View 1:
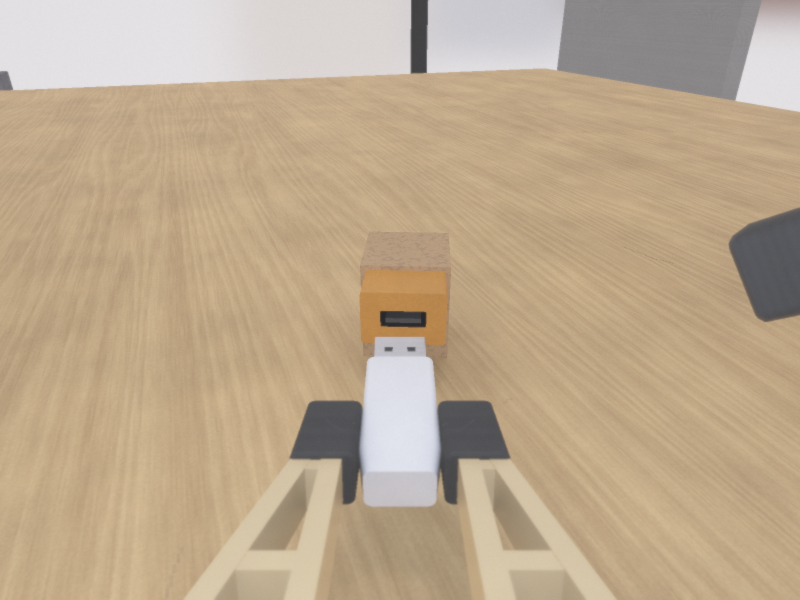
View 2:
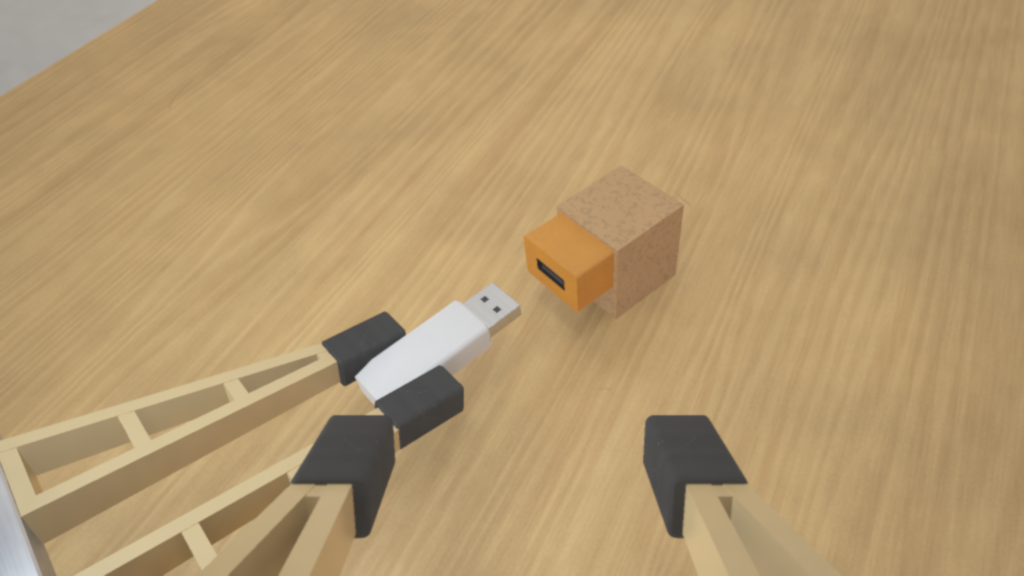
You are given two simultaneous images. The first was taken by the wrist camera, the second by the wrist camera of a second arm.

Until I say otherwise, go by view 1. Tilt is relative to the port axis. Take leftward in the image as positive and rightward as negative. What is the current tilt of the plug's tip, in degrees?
3°
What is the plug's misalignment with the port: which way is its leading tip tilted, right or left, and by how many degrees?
Left, 3 degrees
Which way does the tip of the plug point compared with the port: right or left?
Left
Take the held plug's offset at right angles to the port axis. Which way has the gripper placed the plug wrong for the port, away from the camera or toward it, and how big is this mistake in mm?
Toward the camera, 2.0 mm.
